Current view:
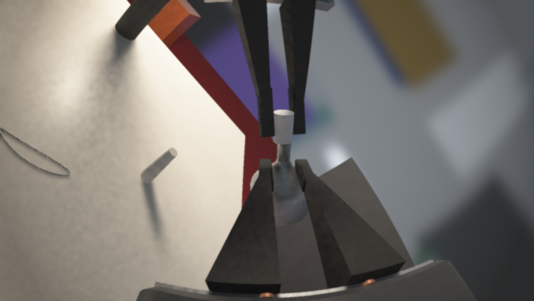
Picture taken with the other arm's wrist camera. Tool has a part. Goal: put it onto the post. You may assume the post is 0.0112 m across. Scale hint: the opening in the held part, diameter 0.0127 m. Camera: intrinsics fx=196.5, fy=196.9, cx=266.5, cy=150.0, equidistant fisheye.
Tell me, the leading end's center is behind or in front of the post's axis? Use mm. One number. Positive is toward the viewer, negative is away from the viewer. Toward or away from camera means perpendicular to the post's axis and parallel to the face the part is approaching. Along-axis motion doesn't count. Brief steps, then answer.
Leading end at [282, 140], post at [284, 142]
Gap along the axis ≈ 1.6 mm
Pushed straight on, it lands at [282, 142]
Its miss has a component of 0.3 px toward the viewer
Scale that way ≈ 0.51 px/mm
Offset = 0.3 / 0.51 = 0.6 mm
So: +0.6
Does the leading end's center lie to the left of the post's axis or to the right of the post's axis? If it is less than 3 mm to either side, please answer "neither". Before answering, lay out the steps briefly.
Leading end at [282, 140], post at [284, 142]
Gap along the axis ≈ 1.6 mm
Pushed straight on, it lands at [282, 142]
Its miss has a component of 2.0 px to the left
Scale that way ≈ 1.22 px/mm
Offset = 2.0 / 1.22 = 1.6 mm
So: neither
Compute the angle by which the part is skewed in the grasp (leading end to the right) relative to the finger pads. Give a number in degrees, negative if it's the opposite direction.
0
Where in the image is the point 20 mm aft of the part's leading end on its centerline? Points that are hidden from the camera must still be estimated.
[283, 117]
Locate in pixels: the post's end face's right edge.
[291, 142]
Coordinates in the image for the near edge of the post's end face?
[284, 145]
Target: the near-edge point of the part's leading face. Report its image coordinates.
[282, 144]
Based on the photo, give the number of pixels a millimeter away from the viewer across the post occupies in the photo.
0.5
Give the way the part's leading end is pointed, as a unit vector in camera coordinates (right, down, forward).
[-0.01, 0.89, 0.45]
